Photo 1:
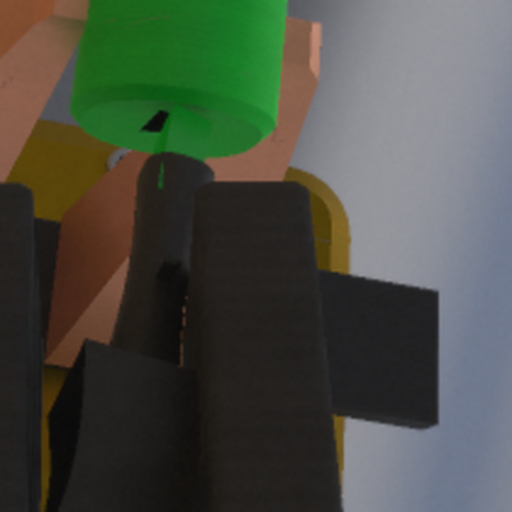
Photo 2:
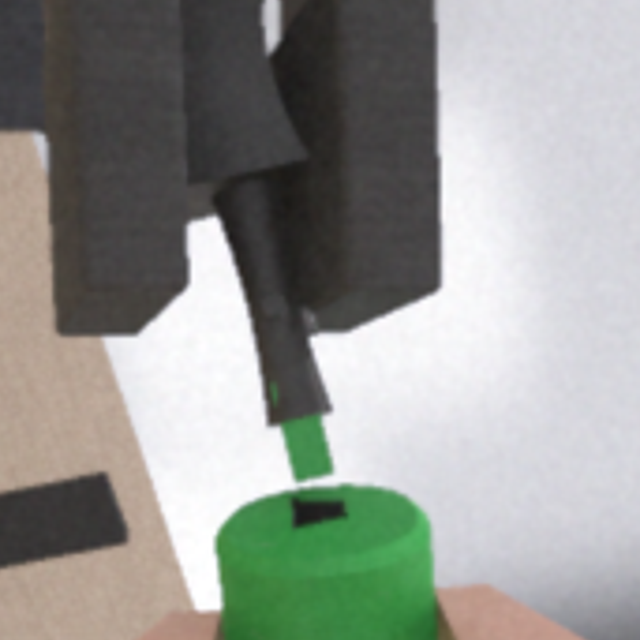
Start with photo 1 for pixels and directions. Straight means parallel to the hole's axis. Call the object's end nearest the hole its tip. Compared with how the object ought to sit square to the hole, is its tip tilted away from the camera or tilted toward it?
Away from the camera

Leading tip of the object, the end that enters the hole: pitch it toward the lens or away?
Toward the lens

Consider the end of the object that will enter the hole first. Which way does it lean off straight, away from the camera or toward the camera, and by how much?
Away from the camera, 20°

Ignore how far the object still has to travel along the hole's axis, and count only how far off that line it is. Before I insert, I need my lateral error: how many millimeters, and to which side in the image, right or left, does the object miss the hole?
1 mm, right

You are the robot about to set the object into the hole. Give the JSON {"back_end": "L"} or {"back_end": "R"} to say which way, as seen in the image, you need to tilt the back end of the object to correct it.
{"back_end": "R"}

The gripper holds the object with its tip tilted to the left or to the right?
The tip is tilted to the right.

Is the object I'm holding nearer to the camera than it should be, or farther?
It's nearer than it should be.
